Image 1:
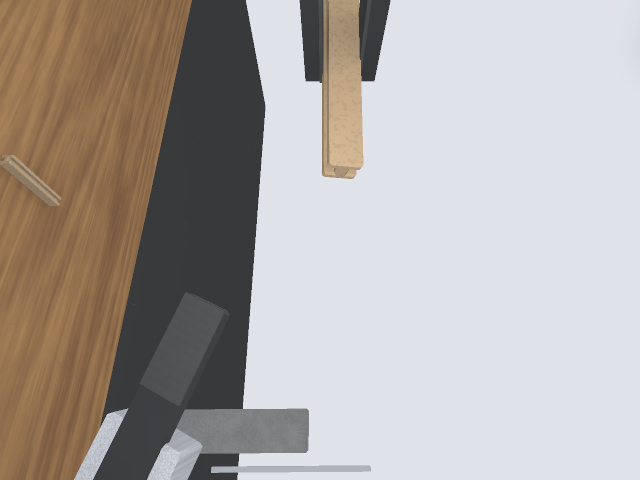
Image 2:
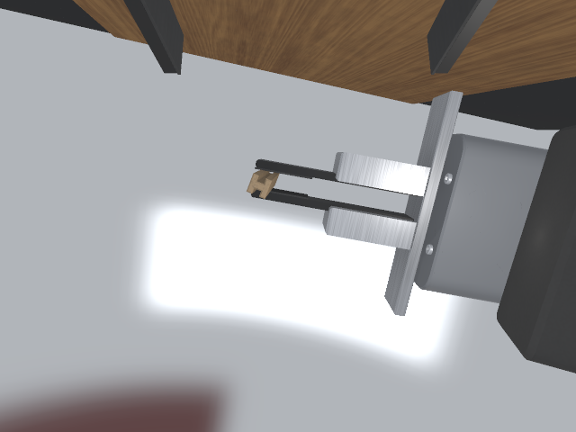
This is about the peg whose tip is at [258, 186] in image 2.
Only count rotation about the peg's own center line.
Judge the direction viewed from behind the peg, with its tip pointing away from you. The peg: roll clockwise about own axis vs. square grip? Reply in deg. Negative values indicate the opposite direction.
-12

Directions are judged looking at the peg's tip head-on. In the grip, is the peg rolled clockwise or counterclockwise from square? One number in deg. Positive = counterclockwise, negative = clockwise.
-12

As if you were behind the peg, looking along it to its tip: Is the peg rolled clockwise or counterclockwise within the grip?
counterclockwise

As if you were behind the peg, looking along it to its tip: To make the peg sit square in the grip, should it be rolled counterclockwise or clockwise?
clockwise
